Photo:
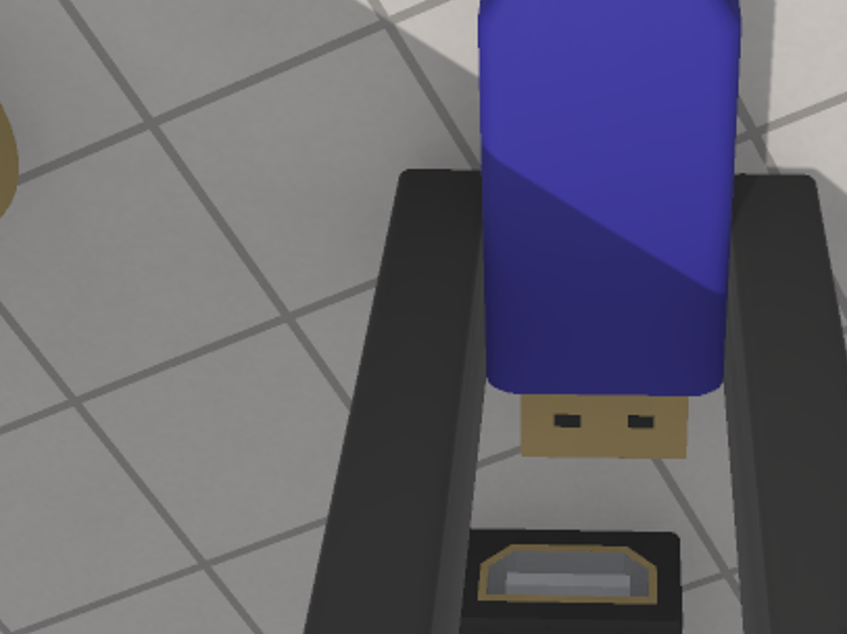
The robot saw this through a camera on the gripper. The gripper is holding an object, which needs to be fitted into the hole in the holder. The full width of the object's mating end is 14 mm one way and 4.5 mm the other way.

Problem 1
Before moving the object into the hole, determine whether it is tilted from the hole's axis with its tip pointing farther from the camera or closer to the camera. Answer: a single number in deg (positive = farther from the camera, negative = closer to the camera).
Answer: 0
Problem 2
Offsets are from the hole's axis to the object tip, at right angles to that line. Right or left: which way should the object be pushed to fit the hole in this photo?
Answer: It should be pushed to the left.
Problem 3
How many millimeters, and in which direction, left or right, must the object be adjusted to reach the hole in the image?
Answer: 2.9 mm, left
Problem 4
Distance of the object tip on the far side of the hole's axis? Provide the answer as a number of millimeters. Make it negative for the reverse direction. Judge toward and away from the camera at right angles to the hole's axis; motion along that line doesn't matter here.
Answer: -0.3
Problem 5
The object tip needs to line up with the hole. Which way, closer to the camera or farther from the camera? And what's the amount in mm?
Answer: 0.3 mm farther
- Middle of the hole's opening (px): [568, 573]
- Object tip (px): [603, 441]
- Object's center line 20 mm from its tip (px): [606, 251]
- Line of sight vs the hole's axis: 43°
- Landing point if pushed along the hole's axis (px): [600, 576]
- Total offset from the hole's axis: 3.0 mm
